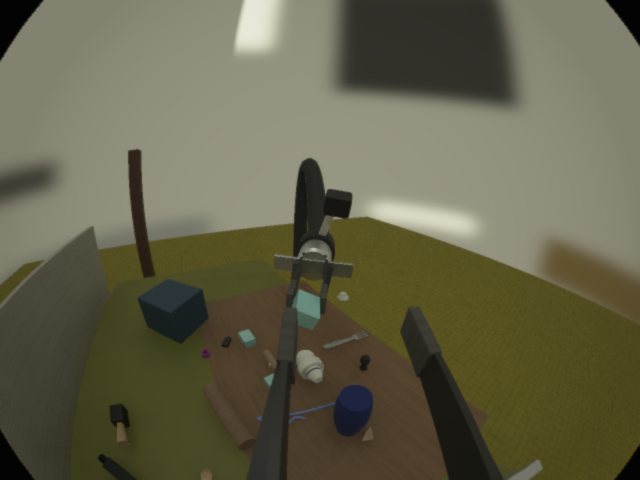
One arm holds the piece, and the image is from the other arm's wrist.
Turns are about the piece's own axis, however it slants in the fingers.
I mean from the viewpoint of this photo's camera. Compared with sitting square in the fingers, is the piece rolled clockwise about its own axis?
Yes
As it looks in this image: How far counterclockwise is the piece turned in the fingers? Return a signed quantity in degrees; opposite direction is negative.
-20
